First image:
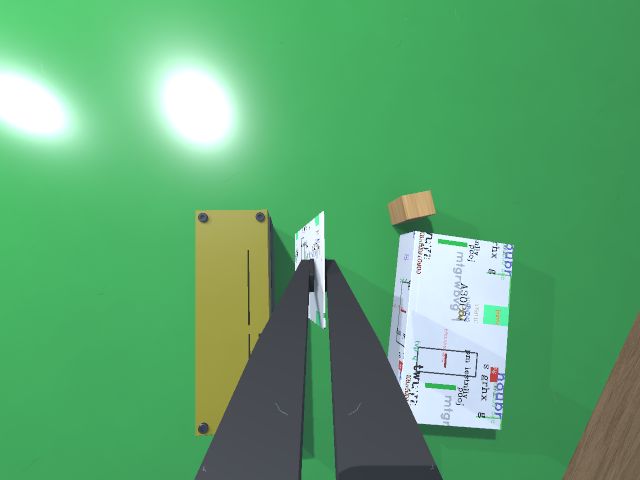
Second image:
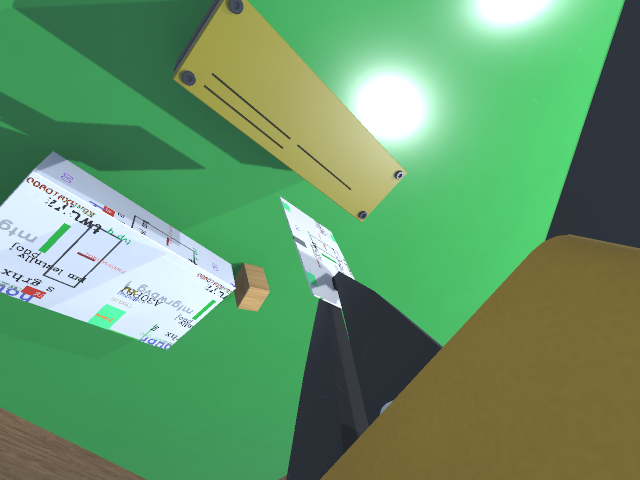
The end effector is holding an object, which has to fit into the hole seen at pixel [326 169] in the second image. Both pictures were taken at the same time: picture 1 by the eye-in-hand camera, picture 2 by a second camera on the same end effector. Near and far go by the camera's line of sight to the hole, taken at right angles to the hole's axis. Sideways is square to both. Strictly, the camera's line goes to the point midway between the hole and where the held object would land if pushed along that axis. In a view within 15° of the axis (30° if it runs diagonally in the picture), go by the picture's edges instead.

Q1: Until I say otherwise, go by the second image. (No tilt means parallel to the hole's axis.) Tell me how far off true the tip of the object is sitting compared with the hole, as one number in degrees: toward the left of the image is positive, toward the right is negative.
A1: -6°
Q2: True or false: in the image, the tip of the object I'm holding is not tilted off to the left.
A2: True
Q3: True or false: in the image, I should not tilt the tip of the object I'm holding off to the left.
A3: False
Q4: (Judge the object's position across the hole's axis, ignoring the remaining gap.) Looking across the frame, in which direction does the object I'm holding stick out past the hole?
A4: To the left.
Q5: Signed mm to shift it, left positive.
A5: -30.7 mm
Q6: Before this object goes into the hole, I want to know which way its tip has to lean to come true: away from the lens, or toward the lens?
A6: Away from the lens
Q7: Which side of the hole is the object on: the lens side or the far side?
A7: the far side
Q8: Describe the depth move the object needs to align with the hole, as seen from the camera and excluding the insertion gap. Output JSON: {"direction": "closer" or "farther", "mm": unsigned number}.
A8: {"direction": "closer", "mm": 18.3}
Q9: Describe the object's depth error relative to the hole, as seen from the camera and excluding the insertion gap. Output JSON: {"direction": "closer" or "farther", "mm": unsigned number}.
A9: {"direction": "farther", "mm": 18.3}
